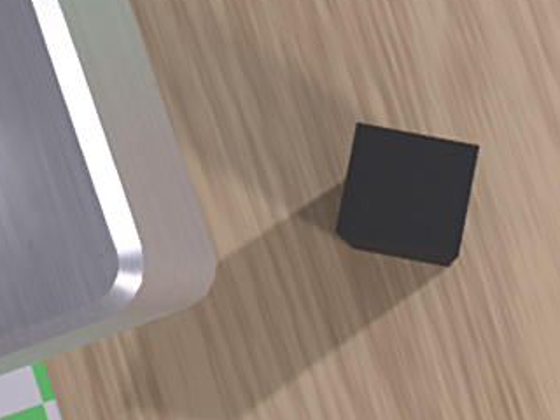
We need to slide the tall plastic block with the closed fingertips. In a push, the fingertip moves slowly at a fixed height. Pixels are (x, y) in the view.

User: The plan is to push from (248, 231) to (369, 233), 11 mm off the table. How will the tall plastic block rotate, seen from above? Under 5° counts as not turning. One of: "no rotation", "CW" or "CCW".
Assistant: CCW
